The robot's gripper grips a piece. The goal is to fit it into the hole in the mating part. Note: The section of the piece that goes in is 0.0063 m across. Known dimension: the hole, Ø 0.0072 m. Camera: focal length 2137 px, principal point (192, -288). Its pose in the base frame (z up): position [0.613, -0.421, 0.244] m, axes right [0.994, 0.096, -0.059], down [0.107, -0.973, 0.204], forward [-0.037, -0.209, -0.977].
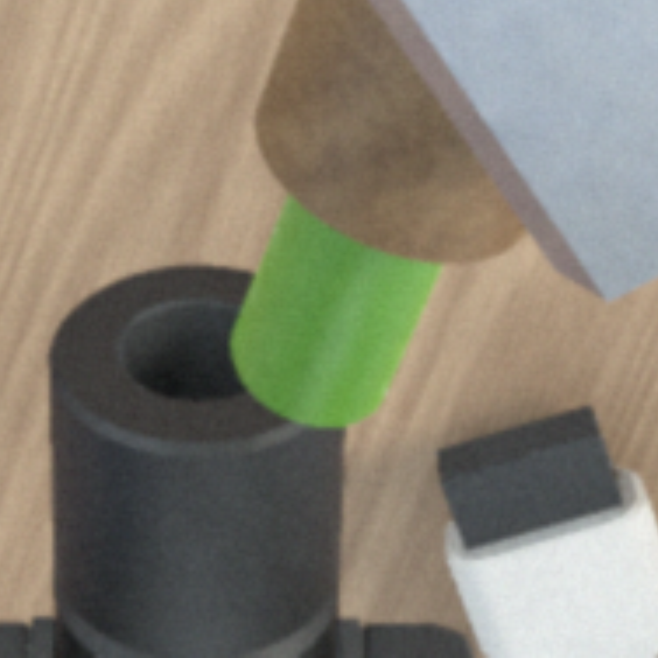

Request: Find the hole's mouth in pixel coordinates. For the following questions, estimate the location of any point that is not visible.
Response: (198, 348)
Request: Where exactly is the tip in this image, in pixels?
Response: (306, 367)
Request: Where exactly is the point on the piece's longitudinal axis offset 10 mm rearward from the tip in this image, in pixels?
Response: (388, 174)
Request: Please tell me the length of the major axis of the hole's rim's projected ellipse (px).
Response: 154
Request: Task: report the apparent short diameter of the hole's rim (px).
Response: 97
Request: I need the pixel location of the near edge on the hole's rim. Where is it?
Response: (195, 398)
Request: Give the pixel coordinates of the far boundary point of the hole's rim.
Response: (200, 301)
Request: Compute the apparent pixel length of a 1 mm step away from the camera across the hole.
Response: 13.5
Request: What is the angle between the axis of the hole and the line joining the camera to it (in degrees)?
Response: 53
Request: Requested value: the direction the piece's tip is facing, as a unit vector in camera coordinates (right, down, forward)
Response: [-0.28, 0.85, 0.45]
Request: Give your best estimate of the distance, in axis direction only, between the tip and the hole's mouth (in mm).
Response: 10
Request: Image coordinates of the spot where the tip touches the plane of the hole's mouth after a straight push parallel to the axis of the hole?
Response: (301, 561)
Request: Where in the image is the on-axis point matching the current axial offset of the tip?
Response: (199, 172)
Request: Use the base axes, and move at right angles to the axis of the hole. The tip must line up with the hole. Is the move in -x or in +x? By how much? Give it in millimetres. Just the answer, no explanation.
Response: 5 mm -x
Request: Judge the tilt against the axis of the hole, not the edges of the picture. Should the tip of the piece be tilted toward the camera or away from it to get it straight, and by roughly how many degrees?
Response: Toward the camera, 6°
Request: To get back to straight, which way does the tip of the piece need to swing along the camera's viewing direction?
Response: Toward the camera
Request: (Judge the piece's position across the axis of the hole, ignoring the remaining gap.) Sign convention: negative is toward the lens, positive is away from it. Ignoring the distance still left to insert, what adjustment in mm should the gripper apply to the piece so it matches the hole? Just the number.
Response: 14
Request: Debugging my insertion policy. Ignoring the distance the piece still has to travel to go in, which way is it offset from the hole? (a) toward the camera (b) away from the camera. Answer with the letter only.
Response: a
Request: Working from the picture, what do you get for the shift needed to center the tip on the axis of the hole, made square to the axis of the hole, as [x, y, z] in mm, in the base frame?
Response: [-5.1, 1.6, -13.3]
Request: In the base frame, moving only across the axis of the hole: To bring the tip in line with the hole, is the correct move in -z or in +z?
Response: -z
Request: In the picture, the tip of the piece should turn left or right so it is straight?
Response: right
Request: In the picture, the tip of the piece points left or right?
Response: left
